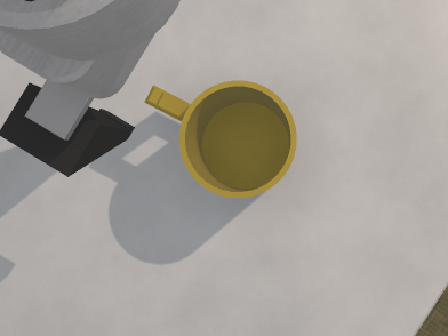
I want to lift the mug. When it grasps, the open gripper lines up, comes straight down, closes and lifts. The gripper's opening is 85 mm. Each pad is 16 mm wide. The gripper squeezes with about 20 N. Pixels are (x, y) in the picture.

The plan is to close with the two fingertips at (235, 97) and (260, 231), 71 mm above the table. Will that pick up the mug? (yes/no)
no
